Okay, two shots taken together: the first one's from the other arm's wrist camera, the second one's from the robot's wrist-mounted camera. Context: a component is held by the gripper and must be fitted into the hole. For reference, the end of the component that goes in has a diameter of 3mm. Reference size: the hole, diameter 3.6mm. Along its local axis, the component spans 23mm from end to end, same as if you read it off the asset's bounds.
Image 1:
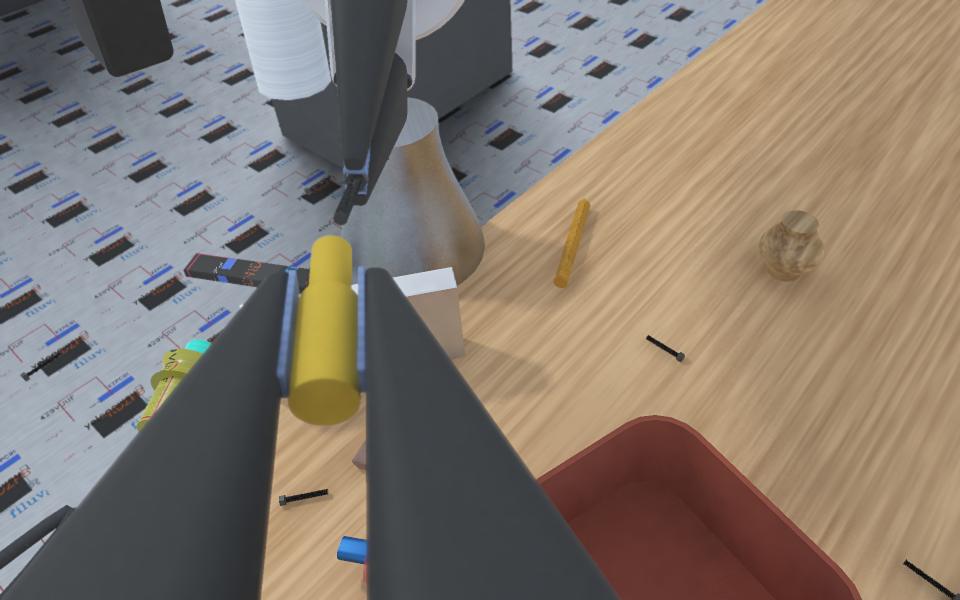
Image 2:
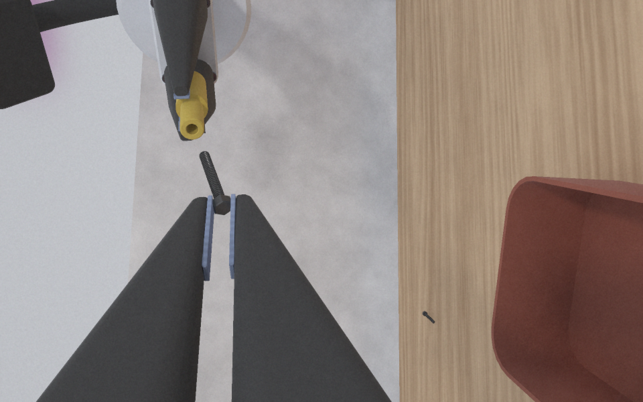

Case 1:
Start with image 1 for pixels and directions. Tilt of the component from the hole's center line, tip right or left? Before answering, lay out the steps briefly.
Tip at (340, 219)
20 mm back along its center line: (355, 182)
If it were straight, that would be at (342, 169)
The difference has a component of 14.0 px right
At about 4.47 px/mm, that's 14.0 / 4.47 = 3.1 mm
Its rear end leans asin(3.1 / 20) = 9° that way, so its tip points left
Final answer: Left
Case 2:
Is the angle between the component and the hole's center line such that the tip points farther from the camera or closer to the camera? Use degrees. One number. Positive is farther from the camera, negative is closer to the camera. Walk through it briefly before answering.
Tip at (340, 219)
20 mm back along its center line: (355, 182)
If it were straight, that would be at (342, 169)
The difference has a component of 11.5 px farther from the camera
At about 3.81 px/mm, that's 11.5 / 3.81 = 3.0 mm
Its rear end leans asin(3.0 / 20) = 9° that way, so its tip points closer to the camera
Final answer: -9
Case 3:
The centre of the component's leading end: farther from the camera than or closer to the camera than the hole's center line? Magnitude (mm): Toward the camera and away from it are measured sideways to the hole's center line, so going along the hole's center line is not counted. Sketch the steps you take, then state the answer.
Image 1: tip at (340, 219), hole at (332, 250)
Image 2: tip at (204, 154), hole at (192, 129)
Let g be the gap along the axis, d the offset away from image 1's camera, and s the offset to the right in image 1
s ≈ 1.3 mm
In image 1 it looks 6.4 mm out along the axis: 0.6 g - 0.8 d + 0.01 s = 6.4
In image 2 it looks 3.2 mm across the axis (right is positive): 0.97 d + 0.22 s = 3.2
Solving: g = 14.7 mm, d = 3.0 mm
Final answer: 3.0 mm farther
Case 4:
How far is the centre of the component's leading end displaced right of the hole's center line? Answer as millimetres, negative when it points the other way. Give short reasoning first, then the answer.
Tip at (340, 219), hole at (332, 250)
Gap along the axis ≈ 14.7 mm
Pushed straight in, it lands at (338, 263)
Its miss has a component of 6.9 px right
Scale that way ≈ 5.44 px/mm
Offset = 6.9 / 5.44 = 1.3 mm
Final answer: 1.3
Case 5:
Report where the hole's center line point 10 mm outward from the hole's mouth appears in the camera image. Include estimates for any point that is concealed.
(333, 219)
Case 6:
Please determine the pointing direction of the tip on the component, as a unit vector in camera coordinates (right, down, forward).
[-0.01, 0.50, -0.87]
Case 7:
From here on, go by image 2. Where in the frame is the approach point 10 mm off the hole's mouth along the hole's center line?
(192, 145)
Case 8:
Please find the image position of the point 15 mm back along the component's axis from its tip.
(216, 188)
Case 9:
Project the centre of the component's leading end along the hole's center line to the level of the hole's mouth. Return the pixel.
(202, 131)
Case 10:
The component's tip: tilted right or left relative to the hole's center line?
Left
